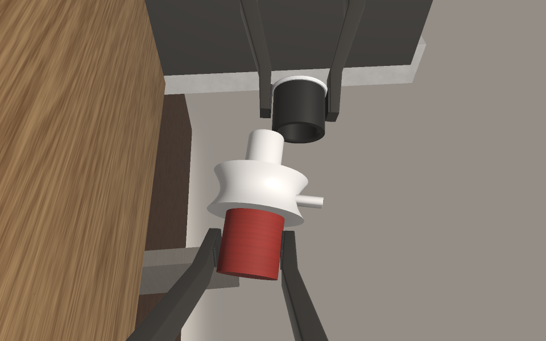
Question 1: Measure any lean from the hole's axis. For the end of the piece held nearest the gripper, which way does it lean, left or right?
left

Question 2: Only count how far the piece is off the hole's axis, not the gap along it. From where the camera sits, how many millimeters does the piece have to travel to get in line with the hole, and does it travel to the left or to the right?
16.7 mm, to the right
